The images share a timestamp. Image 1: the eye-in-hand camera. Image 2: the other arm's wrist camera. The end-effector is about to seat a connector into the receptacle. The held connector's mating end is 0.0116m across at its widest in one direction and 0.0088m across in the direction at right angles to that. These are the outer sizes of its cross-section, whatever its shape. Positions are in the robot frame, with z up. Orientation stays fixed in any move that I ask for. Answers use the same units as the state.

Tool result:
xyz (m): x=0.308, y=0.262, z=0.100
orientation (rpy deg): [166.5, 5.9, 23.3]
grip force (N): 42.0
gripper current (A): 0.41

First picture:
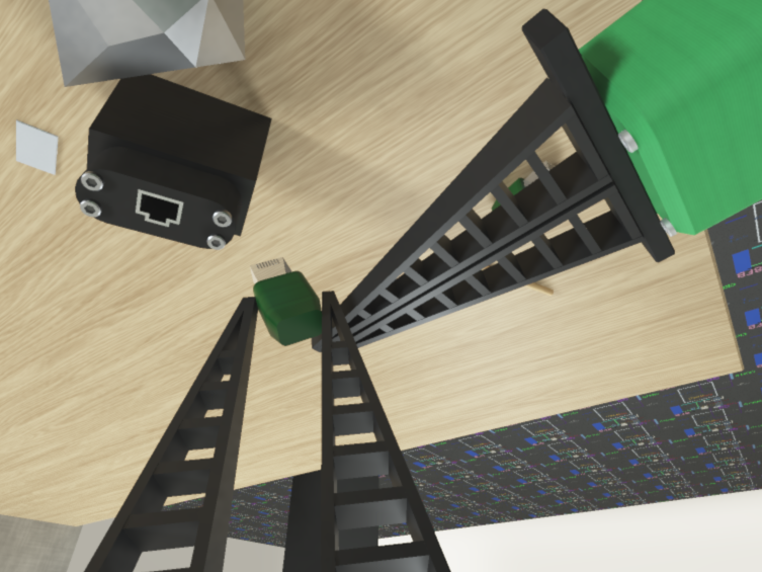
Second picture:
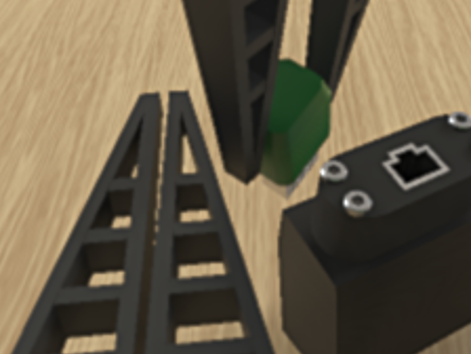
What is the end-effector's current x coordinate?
0.308 m
